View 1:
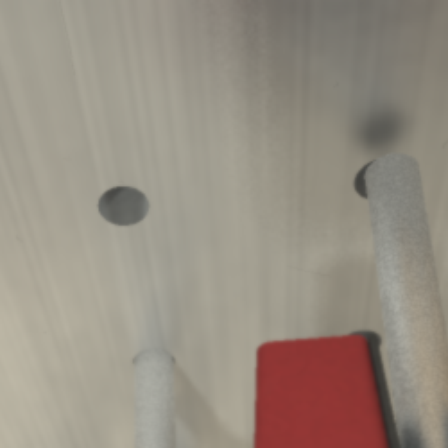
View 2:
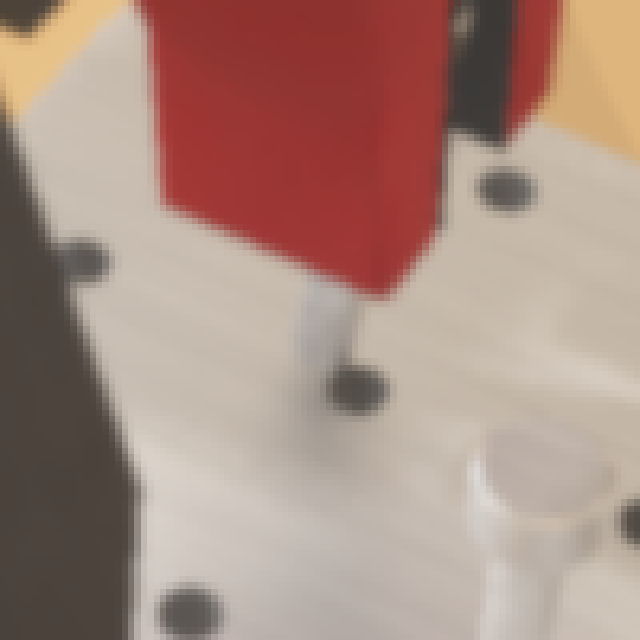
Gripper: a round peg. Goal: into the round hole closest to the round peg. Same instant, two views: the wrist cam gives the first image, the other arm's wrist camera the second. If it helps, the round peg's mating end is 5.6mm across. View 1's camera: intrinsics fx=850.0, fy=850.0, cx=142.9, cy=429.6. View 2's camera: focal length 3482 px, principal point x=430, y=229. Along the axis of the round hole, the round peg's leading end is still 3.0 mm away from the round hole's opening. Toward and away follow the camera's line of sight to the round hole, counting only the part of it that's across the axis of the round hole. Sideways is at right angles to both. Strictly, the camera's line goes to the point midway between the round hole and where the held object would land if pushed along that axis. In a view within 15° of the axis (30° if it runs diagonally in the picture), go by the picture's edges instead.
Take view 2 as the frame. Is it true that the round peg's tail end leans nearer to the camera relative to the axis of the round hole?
Yes
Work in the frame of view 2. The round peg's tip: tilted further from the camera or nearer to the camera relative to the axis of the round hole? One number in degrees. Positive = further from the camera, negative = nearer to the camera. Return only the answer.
5
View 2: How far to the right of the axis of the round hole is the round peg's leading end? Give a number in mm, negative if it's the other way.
-3.4
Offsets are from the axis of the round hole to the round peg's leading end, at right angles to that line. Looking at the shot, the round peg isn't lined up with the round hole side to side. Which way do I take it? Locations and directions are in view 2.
Right
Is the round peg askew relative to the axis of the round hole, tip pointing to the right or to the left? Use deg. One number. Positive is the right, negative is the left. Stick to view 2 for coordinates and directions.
-5
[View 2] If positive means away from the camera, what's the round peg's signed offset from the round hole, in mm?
+1.9 mm
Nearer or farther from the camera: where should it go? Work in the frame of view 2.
nearer
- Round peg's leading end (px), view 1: x=391, y=168
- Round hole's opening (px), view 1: x=380, y=179
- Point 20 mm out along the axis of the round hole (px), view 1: x=413, y=314
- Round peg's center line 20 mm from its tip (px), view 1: x=414, y=327
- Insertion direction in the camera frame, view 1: [0.00, -0.83, 0.55]
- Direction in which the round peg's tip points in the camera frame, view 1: [0.02, -0.89, 0.45]
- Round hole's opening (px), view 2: x=357, y=389
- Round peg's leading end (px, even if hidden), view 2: x=322, y=348
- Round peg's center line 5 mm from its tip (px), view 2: x=330, y=315
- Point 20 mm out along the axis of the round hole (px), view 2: x=372, y=236
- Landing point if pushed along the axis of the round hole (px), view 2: x=321, y=370
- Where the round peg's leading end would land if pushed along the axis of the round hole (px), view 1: x=386, y=150
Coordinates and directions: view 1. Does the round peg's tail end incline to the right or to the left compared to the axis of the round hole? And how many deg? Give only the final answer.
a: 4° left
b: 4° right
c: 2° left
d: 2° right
a
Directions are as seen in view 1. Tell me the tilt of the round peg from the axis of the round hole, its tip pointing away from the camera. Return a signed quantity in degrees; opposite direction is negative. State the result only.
-6
